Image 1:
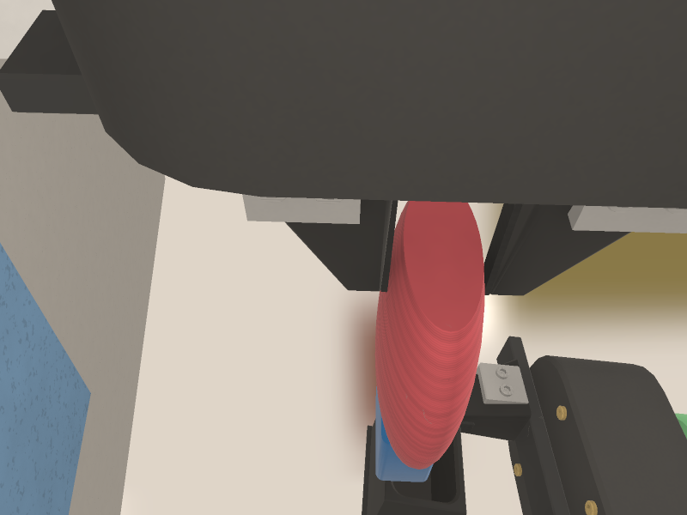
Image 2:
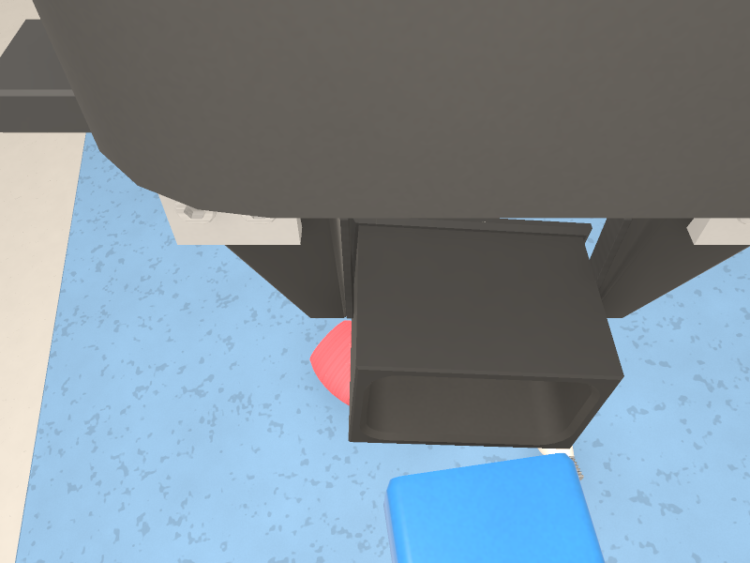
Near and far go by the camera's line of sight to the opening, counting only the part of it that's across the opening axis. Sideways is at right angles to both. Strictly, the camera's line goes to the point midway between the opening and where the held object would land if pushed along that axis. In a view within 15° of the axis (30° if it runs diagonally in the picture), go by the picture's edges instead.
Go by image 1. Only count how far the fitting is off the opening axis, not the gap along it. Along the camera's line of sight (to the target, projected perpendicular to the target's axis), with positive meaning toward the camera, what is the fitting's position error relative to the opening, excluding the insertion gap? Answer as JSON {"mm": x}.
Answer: {"mm": 4.8}
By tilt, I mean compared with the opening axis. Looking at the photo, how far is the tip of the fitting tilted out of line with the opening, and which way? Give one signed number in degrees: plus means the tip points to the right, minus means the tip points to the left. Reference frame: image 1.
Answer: 4°
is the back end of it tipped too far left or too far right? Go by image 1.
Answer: left
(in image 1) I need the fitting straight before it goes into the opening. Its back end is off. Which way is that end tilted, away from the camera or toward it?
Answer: Toward the camera.
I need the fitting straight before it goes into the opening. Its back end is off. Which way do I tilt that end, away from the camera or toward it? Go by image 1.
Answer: Away from the camera.
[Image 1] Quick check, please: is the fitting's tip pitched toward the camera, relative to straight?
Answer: No
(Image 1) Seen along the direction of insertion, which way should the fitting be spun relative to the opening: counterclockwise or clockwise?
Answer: It should be spun clockwise.
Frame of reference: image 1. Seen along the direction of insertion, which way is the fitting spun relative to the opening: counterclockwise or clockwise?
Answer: It's spun counterclockwise.
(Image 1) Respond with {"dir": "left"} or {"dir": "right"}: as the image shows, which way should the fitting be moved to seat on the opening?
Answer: {"dir": "right"}
